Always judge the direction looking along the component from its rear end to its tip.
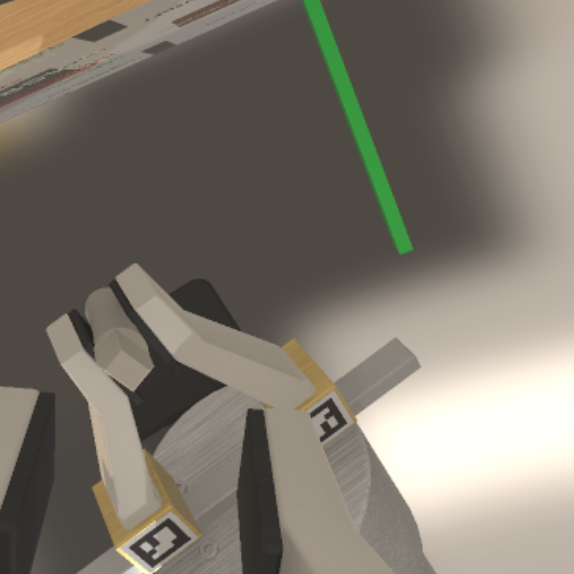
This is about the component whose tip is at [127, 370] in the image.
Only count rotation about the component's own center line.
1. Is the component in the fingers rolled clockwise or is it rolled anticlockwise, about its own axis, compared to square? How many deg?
Clockwise, 15°
